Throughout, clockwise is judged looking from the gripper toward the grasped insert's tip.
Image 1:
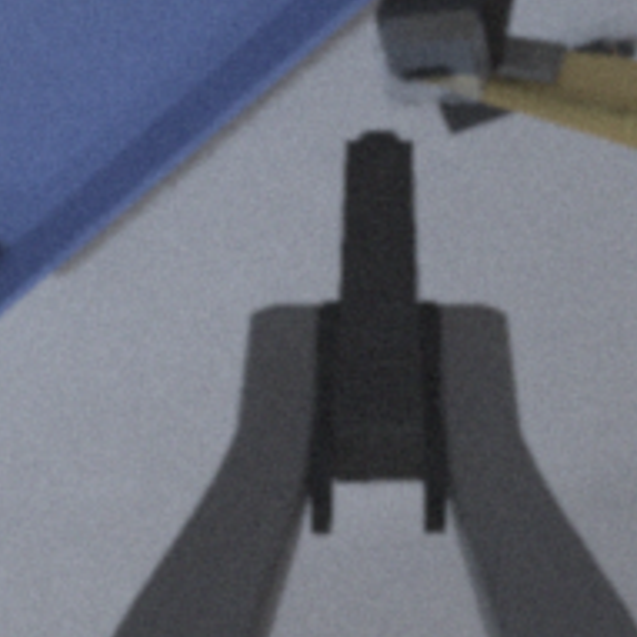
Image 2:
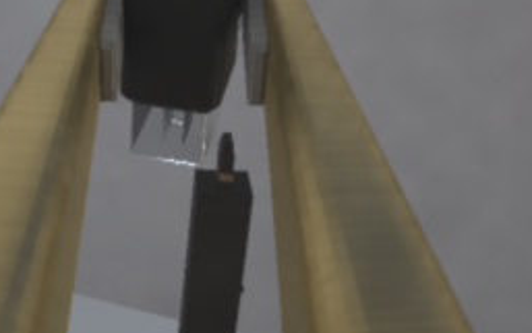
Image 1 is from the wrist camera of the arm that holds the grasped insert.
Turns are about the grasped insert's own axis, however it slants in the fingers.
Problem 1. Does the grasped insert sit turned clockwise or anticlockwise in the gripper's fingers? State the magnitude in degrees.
0 degrees
